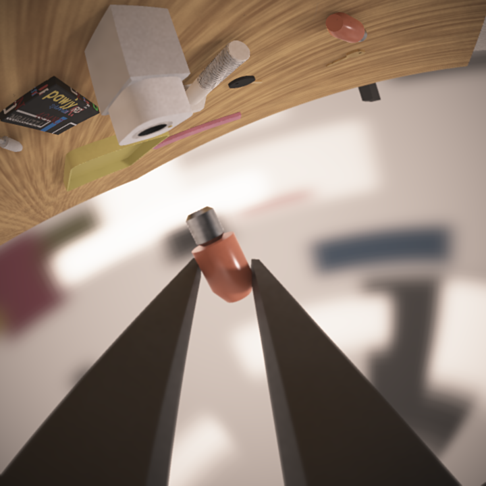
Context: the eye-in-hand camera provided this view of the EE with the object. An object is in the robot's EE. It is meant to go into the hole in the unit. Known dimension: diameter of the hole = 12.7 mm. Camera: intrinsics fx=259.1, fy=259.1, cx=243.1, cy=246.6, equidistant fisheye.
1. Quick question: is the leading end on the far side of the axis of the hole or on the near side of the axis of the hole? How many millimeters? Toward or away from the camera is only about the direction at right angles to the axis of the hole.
6.3 mm to the near side
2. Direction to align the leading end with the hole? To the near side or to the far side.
Far side
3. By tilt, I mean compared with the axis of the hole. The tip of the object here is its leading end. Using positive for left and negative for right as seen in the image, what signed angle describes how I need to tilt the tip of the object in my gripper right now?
-5°
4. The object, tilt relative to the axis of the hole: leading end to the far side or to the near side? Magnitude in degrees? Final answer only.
8° to the far side
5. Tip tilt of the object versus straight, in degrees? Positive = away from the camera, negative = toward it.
+8°
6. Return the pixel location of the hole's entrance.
[152, 130]
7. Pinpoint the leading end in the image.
[197, 210]
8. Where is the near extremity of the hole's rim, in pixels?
[150, 127]
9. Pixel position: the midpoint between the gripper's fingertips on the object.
[225, 266]
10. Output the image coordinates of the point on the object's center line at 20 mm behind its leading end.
[218, 254]
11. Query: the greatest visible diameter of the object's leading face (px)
22
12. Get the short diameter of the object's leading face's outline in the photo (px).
0
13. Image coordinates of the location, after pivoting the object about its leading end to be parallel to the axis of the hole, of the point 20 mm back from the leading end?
[214, 255]
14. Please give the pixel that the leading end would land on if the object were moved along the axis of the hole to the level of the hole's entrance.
[165, 121]
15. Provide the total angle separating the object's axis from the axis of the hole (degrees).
9
